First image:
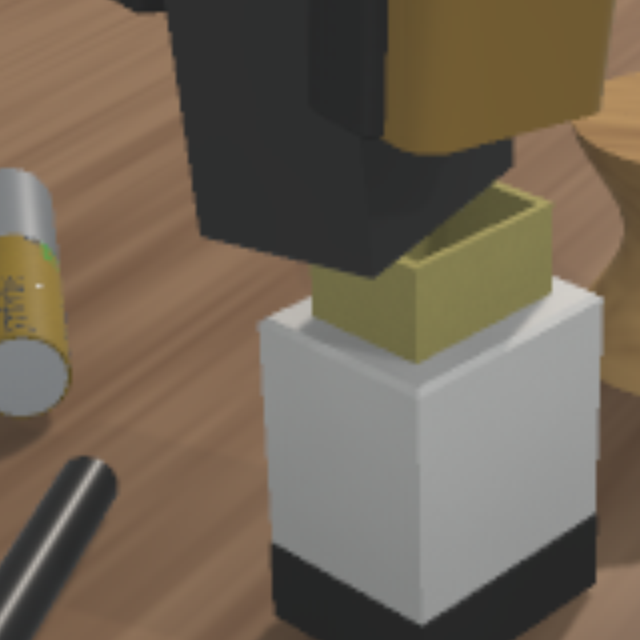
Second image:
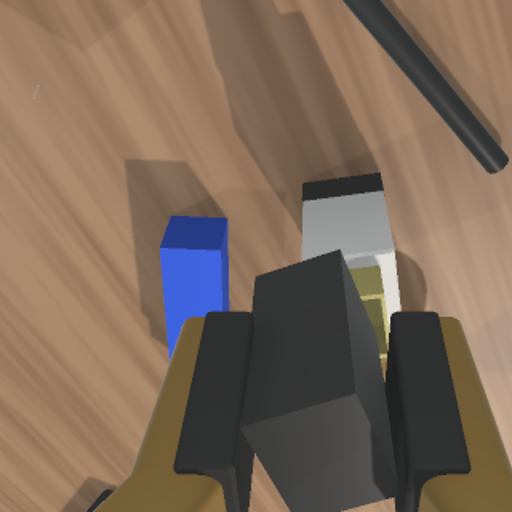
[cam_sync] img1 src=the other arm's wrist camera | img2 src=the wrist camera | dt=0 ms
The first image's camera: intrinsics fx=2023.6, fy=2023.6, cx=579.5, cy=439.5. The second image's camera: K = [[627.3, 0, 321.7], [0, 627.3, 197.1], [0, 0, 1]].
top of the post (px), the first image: [432, 212]
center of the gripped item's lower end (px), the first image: [361, 203]
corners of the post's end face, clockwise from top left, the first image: [308, 223], [448, 162], [553, 202], [415, 269]
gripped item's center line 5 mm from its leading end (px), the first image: [356, 143]
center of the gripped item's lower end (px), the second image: [317, 306]
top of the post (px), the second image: [357, 329]
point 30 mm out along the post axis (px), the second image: [369, 461]
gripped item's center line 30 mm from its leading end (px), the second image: [323, 442]
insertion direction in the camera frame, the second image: [-0.02, -0.52, 0.85]
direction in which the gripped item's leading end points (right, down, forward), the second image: [-0.03, -0.46, 0.88]
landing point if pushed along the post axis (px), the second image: [317, 279]
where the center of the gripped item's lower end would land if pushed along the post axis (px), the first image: [364, 291]
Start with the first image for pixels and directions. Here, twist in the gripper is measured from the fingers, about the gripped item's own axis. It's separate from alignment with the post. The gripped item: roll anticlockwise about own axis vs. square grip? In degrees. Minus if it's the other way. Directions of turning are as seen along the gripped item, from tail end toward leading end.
20
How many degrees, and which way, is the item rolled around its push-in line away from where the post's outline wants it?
12° counterclockwise.
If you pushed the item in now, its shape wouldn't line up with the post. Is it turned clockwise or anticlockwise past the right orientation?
It's turned anticlockwise past it.
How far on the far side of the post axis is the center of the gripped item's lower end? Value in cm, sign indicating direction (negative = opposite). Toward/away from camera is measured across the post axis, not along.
-1.4
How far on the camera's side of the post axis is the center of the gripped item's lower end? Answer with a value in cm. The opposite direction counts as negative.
1.4
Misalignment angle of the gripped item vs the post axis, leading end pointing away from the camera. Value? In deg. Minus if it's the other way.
1
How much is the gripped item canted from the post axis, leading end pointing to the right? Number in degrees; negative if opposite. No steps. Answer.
4
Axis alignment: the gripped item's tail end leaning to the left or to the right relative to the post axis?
left
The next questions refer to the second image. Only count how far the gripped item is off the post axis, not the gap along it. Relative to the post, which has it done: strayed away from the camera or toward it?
toward
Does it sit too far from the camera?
No.
